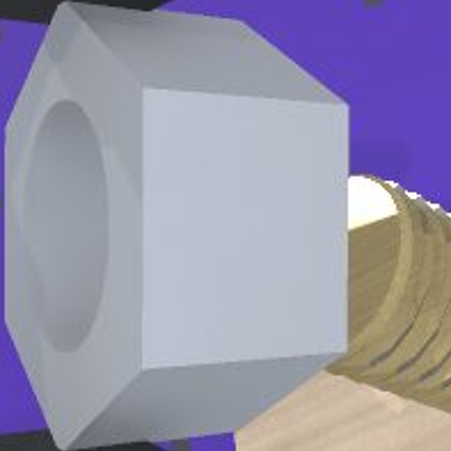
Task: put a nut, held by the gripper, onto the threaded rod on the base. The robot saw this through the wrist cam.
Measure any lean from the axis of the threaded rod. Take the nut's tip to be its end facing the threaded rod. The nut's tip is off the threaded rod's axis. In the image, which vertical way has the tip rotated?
Up

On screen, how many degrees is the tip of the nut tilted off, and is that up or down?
20°, up
